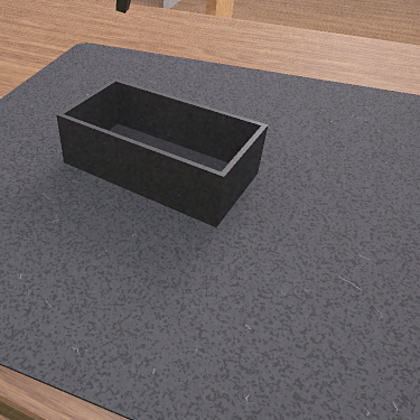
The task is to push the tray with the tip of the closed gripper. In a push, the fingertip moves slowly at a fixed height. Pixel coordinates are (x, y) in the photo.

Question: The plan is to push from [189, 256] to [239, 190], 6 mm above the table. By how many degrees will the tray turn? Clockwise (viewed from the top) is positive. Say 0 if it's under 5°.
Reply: -27
